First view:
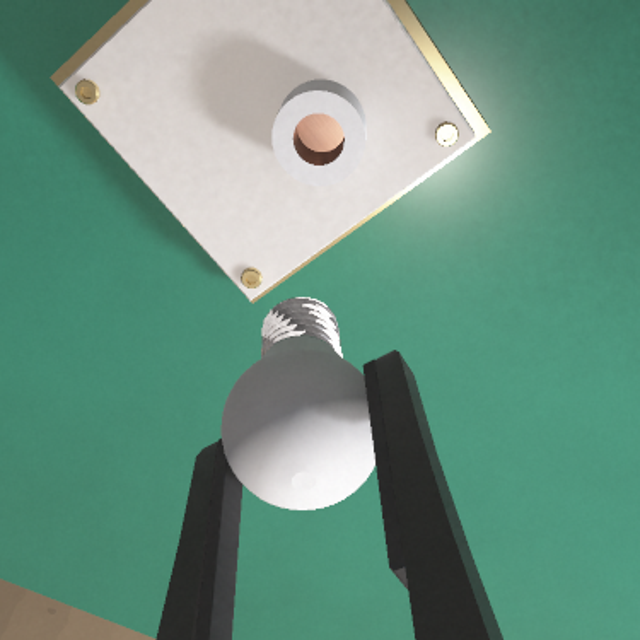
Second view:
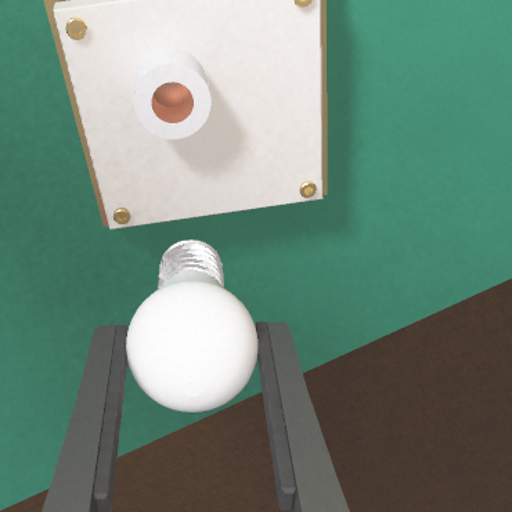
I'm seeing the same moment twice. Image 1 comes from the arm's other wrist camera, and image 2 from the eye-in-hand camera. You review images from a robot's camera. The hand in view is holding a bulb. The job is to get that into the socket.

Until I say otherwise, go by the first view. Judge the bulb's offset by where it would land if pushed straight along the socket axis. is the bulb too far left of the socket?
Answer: no
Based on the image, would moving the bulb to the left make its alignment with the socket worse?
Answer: No
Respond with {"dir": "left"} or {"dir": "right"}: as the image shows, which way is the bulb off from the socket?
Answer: {"dir": "right"}
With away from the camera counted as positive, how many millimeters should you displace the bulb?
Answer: -4.2 mm
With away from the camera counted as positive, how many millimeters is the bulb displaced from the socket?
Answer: 4.2 mm
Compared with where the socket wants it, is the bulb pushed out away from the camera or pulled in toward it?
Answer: Pushed out
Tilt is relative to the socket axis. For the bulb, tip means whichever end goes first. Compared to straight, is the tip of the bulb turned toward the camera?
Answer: Yes
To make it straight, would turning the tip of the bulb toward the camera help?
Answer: No
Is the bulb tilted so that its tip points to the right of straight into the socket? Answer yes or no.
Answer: no
